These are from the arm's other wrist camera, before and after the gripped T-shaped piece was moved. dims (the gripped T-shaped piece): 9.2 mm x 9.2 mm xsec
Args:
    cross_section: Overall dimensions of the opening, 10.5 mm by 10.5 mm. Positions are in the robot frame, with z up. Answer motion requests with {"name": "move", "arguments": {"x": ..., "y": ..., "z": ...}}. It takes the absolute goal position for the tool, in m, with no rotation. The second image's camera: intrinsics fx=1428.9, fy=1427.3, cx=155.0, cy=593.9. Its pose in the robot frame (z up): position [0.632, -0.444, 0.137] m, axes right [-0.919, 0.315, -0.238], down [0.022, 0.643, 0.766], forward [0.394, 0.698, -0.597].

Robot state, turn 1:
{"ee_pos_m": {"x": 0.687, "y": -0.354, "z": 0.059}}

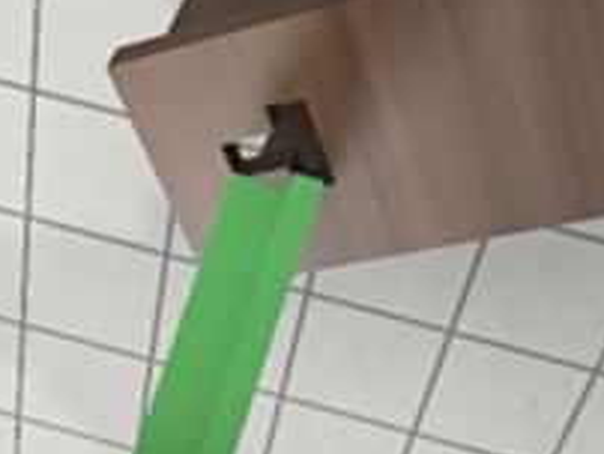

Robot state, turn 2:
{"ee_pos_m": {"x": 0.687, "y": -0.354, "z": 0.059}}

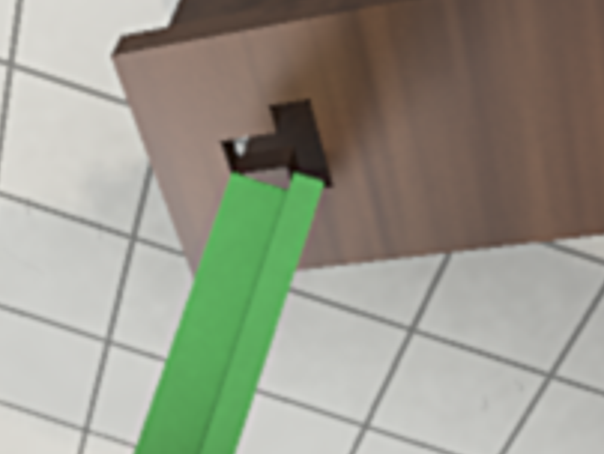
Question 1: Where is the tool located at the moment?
{"x": 0.687, "y": -0.354, "z": 0.059}
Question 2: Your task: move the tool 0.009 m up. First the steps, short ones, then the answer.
Now at {"x": 0.687, "y": -0.354, "z": 0.059}
Move by {"x": 0.000, "y": 0.000, "z": 0.009}
x: 0.687 + 0.000 = 0.687
y: -0.354 + 0.000 = -0.354
z: 0.059 + 0.009 = 0.068
=> {"name": "move", "arguments": {"x": 0.687, "y": -0.354, "z": 0.068}}
